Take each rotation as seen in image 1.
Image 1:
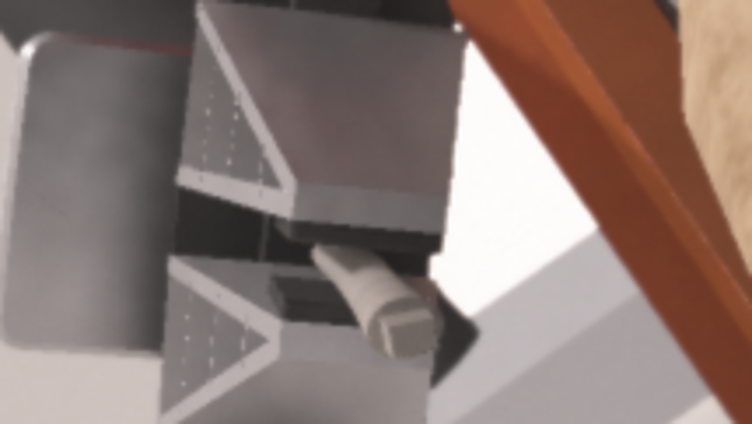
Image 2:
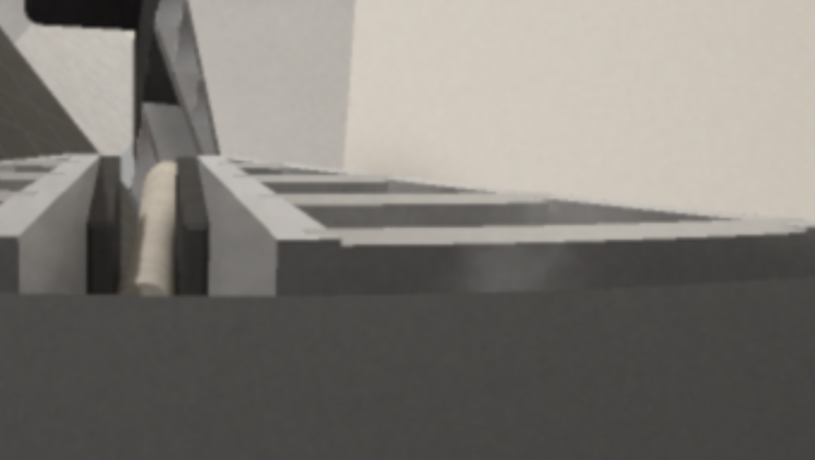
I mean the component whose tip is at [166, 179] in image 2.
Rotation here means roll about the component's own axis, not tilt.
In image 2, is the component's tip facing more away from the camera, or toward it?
away
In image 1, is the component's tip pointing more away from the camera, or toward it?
toward
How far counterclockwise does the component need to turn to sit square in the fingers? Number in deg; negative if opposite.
-17
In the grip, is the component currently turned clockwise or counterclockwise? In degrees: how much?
counterclockwise, 17°
